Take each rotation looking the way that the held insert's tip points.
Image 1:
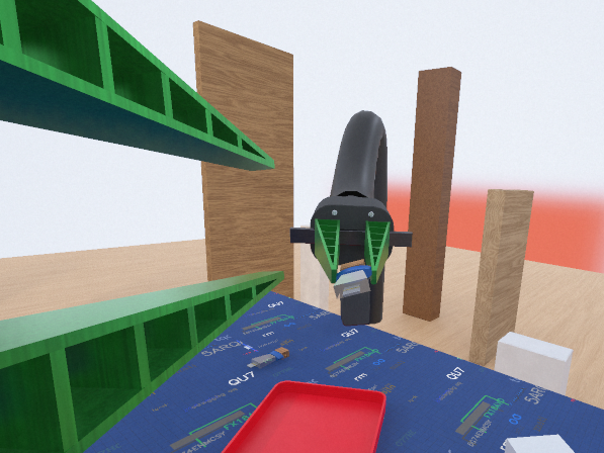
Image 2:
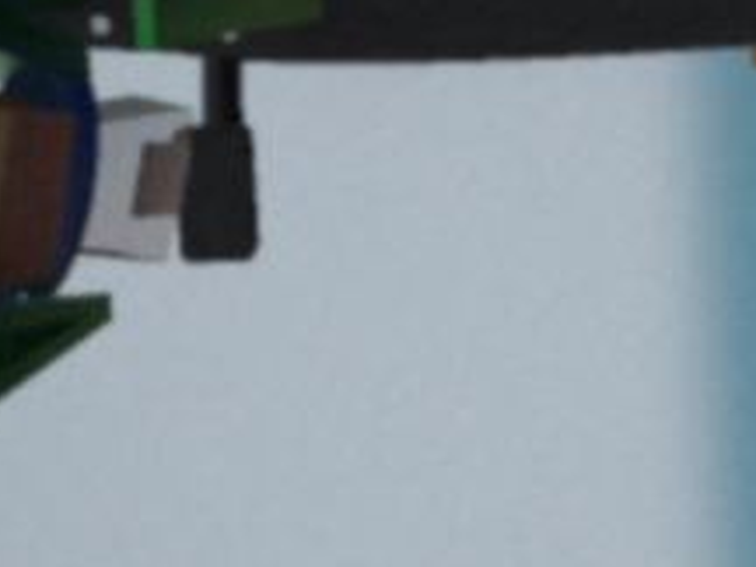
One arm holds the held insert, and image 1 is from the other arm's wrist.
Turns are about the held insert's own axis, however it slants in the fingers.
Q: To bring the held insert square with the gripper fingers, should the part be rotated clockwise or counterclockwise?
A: Counterclockwise
